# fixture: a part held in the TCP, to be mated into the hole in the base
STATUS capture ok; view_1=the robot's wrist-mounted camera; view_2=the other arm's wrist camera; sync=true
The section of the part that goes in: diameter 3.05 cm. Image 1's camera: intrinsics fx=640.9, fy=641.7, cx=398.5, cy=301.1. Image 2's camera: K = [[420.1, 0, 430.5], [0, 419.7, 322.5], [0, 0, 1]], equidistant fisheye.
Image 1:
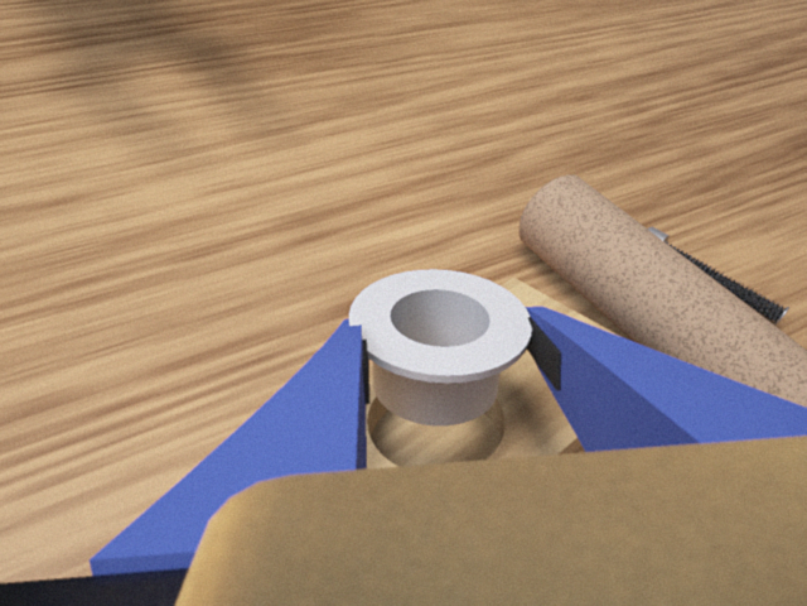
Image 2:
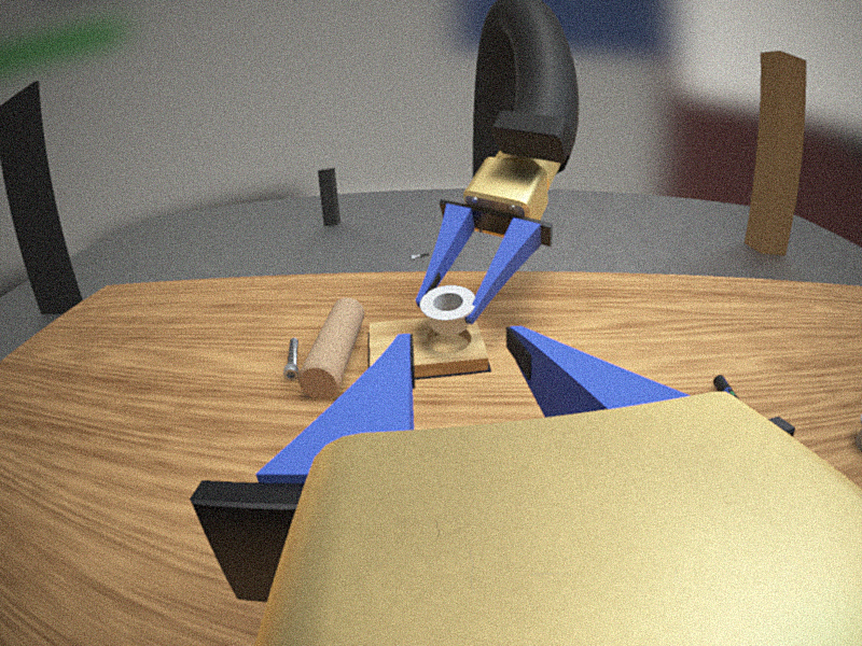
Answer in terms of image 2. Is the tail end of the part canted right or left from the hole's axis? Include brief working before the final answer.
Leading end at (450, 321)
10 mm back along its center line: (449, 311)
If it were straight, that would be at (450, 311)
The difference has a component of 1.2 px left
At about 1.33 px/mm, that's 1.2 / 1.33 = 0.9 mm
Its tail end leans asin(0.9 / 10) = 5° that way, so its leading end points right
So: left

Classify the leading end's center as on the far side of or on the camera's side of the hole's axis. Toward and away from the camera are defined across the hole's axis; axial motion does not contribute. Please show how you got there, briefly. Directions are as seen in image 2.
Image 2: leading end at (450, 321), hole at (448, 337)
Image 1: leading end at (435, 381), hole at (435, 418)
Let g be the gap along the axis, d the offset away from image 2's camera, and s the offset to the right in image 2
s ≈ 1.1 mm
In image 2 it looks 12.2 mm out along the axis: 0.76 g + 0.64 d = 12.2
In image 1 it looks 8.9 mm out along the axis: 0.67 g - 0.61 d - 0.43 s = 8.9
Solving: g = 15.1 mm, d = 1.2 mm
So: far side
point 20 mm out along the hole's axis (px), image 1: (436, 362)
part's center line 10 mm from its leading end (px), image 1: (437, 348)
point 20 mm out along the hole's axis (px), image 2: (448, 317)
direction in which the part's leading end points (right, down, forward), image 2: [0.11, 0.76, 0.64]
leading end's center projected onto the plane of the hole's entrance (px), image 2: (450, 336)
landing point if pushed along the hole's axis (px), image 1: (434, 422)
